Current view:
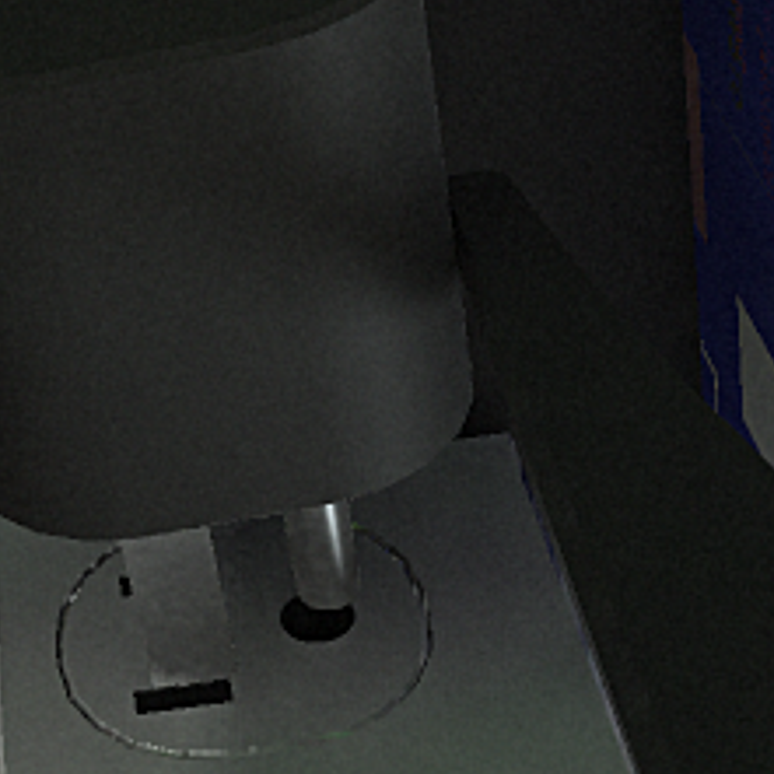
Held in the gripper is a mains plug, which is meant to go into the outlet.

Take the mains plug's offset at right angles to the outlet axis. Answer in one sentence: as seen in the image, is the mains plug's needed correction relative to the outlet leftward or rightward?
Its needed correction is leftward.
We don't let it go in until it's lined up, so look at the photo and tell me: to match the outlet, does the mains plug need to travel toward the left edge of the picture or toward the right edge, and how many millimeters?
Toward the left edge, 1.2 mm
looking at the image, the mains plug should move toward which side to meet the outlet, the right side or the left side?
the left side
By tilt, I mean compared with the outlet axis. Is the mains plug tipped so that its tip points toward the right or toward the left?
Its tip points toward the right.
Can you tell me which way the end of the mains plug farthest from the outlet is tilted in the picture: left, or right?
Left
